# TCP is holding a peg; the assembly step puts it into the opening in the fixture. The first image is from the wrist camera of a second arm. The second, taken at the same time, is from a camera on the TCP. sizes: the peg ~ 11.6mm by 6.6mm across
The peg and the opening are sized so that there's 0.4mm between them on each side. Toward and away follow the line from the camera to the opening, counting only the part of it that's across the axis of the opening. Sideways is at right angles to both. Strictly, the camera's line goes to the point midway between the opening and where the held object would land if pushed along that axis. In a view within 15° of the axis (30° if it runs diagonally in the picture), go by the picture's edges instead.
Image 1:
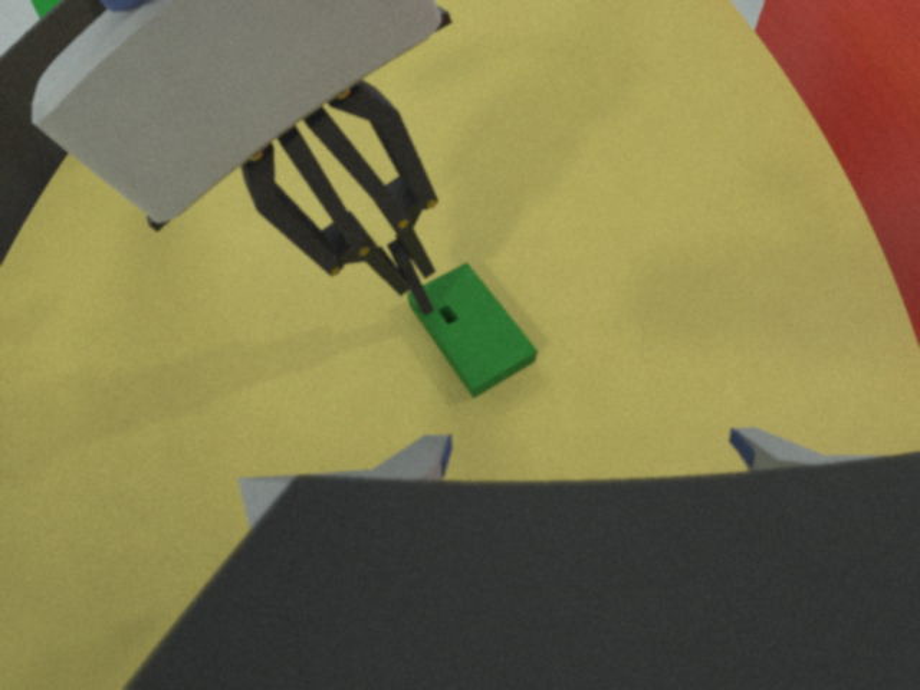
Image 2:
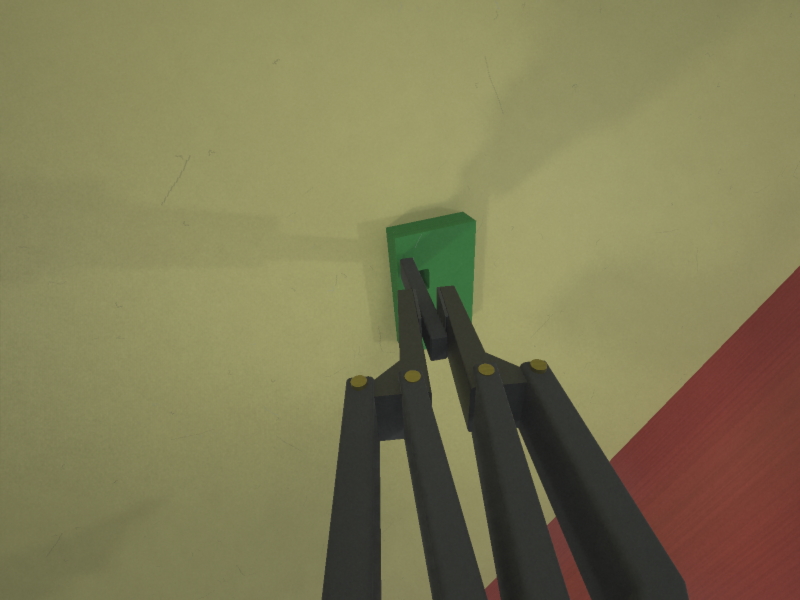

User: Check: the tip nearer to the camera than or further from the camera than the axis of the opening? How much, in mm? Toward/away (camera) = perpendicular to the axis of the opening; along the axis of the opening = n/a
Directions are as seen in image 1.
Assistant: 6.1 mm further
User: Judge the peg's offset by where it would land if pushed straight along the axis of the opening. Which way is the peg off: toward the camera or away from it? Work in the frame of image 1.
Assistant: Away from the camera, 6.1 mm.
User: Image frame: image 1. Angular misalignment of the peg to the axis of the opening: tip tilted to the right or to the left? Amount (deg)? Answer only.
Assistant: 9° right
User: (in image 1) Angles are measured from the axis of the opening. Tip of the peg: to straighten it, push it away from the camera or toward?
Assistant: Toward
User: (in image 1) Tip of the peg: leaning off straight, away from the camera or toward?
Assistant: Away
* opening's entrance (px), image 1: (448, 314)
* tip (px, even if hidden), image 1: (425, 306)
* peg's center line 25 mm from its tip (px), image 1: (415, 285)
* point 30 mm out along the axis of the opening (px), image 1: (445, 285)
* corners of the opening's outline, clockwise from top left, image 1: (437, 310), (448, 304), (459, 319), (448, 325)
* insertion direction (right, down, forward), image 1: [0.02, 0.47, 0.88]
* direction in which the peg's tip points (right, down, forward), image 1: [0.16, 0.39, 0.91]
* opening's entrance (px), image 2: (422, 280)
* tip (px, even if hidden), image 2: (406, 267)
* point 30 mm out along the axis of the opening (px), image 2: (447, 310)
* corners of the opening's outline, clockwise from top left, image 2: (415, 271), (429, 268), (429, 288), (416, 291)
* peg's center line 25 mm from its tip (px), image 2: (417, 294)
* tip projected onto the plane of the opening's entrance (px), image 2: (405, 266)
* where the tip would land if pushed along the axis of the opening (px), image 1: (425, 308)
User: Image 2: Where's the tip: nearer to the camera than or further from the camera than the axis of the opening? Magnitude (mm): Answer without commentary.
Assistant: 13.8 mm nearer
